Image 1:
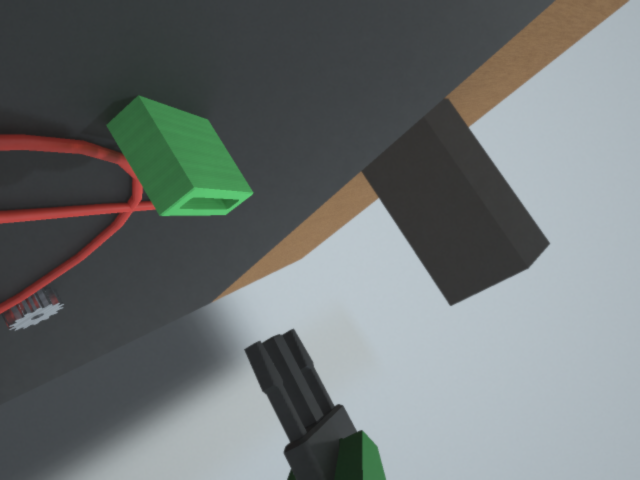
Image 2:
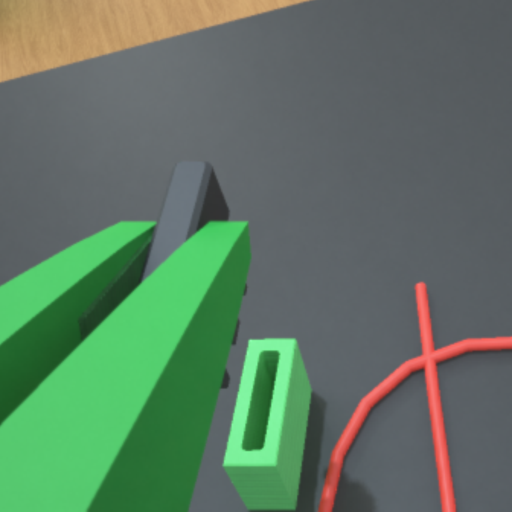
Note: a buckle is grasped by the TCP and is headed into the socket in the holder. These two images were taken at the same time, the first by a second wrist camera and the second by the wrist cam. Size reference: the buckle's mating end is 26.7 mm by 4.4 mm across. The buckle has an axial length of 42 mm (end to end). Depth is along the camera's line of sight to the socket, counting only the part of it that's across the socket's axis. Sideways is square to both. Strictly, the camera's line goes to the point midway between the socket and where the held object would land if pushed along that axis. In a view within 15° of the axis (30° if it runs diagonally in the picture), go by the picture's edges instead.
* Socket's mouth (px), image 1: (211, 203)
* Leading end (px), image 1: (270, 338)
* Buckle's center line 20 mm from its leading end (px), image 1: (304, 403)
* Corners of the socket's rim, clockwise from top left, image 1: (177, 209), (192, 197), (240, 199), (227, 209)
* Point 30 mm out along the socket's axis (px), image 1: (262, 287)
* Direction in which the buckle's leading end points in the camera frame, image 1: [-0.48, -0.85, 0.21]
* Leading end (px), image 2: (228, 334)
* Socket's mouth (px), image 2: (261, 397)
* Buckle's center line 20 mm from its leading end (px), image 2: (205, 289)
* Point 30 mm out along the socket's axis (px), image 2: (237, 339)
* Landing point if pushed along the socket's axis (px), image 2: (266, 423)
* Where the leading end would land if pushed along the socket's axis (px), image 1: (193, 208)

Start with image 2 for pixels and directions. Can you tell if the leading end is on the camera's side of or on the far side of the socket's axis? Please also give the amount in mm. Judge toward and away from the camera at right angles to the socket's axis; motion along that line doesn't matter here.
7.3 mm to the camera's side

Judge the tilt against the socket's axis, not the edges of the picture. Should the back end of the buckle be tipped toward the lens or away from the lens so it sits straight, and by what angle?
Away from the lens, 6°
